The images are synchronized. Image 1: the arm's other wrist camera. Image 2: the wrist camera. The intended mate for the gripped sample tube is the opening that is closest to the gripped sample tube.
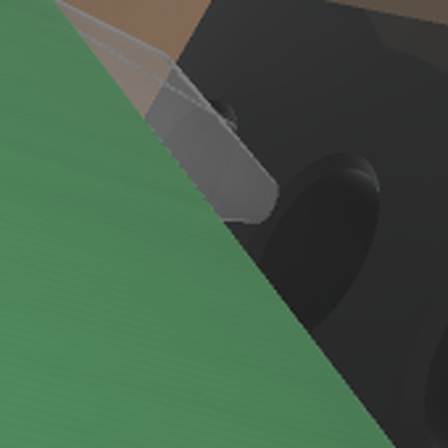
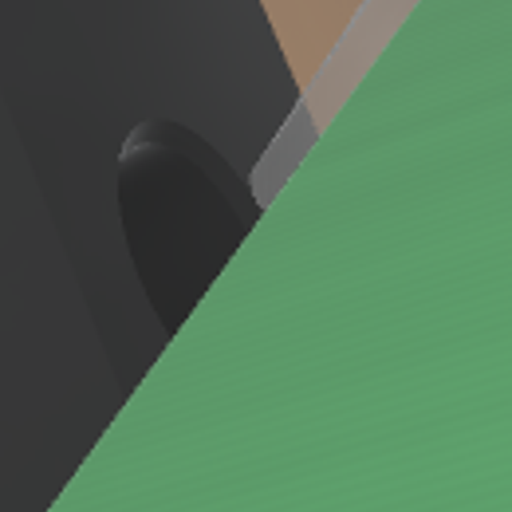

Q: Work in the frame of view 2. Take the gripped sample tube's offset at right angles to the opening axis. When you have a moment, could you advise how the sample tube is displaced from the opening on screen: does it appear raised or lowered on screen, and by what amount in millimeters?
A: Raised, 1 mm
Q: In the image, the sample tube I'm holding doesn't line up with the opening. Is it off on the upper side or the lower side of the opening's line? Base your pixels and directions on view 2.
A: upper
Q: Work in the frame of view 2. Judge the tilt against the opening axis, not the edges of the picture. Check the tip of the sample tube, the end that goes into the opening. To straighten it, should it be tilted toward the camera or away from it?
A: Toward the camera
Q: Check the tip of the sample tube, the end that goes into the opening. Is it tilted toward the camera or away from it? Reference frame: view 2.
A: Away from it
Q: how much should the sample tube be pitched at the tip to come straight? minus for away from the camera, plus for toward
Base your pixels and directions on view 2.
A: +4°
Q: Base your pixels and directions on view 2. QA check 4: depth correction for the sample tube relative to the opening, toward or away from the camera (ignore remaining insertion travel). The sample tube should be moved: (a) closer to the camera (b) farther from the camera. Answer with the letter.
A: a
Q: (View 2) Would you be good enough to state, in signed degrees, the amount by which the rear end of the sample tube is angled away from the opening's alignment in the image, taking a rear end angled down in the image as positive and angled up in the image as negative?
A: -5°
